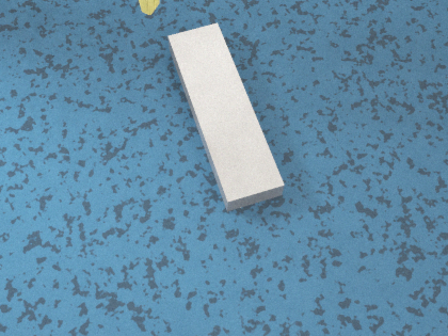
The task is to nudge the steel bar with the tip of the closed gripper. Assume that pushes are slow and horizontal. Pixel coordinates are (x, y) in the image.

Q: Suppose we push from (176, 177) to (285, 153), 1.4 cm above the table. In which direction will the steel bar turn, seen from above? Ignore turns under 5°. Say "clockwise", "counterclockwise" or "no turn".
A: counterclockwise
